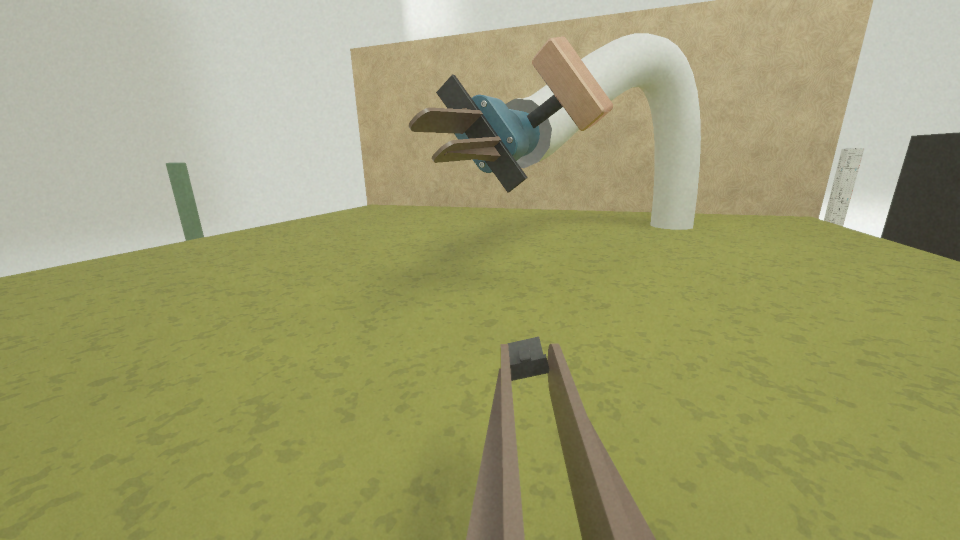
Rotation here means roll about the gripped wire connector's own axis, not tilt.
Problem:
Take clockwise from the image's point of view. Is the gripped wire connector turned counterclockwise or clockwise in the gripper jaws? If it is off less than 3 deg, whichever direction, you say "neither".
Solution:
counterclockwise
